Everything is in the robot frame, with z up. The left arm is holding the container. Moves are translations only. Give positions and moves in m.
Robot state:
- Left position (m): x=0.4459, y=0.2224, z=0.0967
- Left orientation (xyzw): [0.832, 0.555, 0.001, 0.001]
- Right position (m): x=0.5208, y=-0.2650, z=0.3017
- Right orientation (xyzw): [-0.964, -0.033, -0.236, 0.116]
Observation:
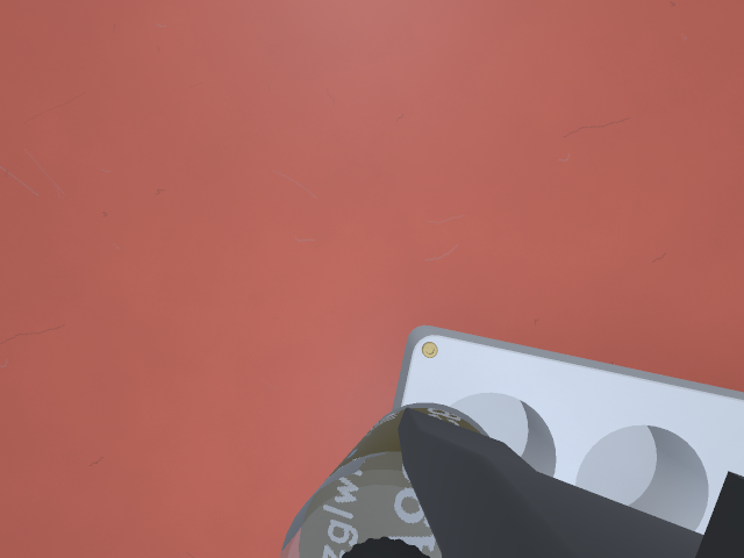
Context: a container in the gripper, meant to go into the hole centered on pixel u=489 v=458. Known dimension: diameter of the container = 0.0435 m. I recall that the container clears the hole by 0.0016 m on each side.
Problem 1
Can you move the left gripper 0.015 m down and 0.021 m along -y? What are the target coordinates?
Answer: x=0.4459, y=0.2014, z=0.0817
